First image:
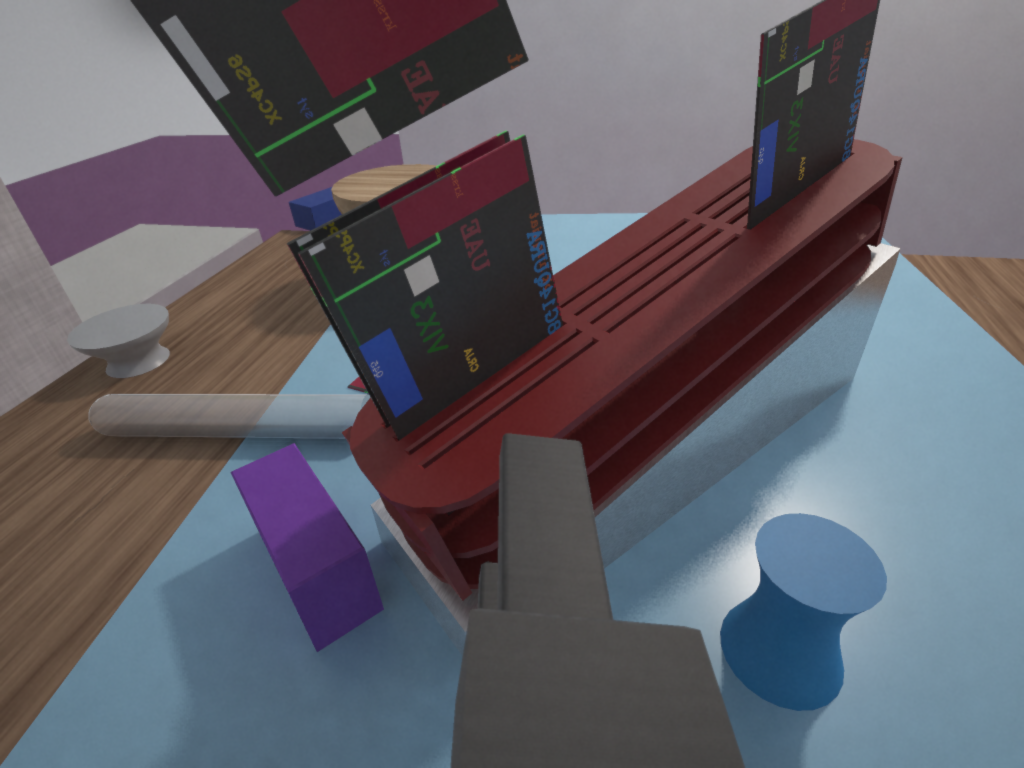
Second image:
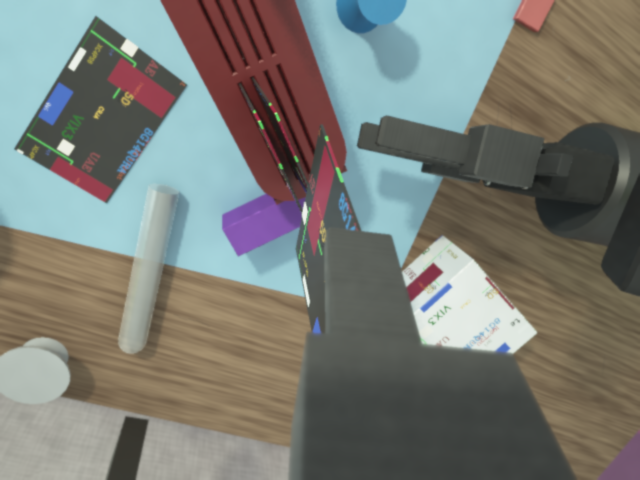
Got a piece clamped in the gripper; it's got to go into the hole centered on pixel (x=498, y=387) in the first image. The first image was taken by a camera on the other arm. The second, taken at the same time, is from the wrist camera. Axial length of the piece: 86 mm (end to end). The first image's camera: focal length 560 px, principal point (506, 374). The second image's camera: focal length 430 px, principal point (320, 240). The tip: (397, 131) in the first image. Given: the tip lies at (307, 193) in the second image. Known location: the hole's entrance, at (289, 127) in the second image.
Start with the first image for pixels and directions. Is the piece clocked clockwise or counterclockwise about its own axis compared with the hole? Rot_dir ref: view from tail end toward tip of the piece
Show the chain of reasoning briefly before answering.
Across its tip, its midline runs from (281, 193) to (521, 64)
Matched to the hole, that would run from (284, 208) to (497, 62)
So it's rolled about 29° clockwise
Answer: clockwise
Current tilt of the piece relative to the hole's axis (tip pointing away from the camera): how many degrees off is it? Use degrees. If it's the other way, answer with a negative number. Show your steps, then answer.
If it were straight, the piece would be seen about 74° from end-on
It's seen about 79° from end-on
Its tail end leans 79 - 74 = 5° away from the camera, so its tip points toward the camera
Answer: -5
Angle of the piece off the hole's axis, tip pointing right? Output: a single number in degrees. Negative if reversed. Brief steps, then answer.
Tip at (397, 131)
20 mm back along its center line: (334, 16)
If it were straight, that would be at (355, 7)
The difference has a component of 22.6 px left
At about 6.09 px/mm, that's 22.6 / 6.09 = 3.7 mm
Its tail end leans asin(3.7 / 20) = 11° that way, so its tip points right
Answer: 11
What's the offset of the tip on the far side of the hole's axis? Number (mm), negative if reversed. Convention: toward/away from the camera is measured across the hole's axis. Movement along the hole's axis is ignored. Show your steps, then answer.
The first image: tip at (397, 131), hole at (498, 387)
The second image: tip at (307, 193), hole at (289, 127)
Let g be the gap along the axis, d the offset away from the first image's camera, and s the offset to the right in the first image
s ≈ -3.2 mm
In the first image it looks 51.3 mm out along the axis: 0.74 g + 0.67 d + 0.01 s = 51.3
In the second image it looks 22.0 mm out along the axis: 0.37 g - 0.53 d - 0.76 s = 22.0
Solving: g = 63.0 mm, d = 7.0 mm
Answer: 7.0
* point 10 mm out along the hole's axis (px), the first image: (489, 357)
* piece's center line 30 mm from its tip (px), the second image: (322, 253)
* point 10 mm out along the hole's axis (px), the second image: (294, 134)
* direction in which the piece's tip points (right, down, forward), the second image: [-0.18, -0.68, 0.71]
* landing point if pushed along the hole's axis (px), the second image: (274, 134)
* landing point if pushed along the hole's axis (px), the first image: (480, 373)
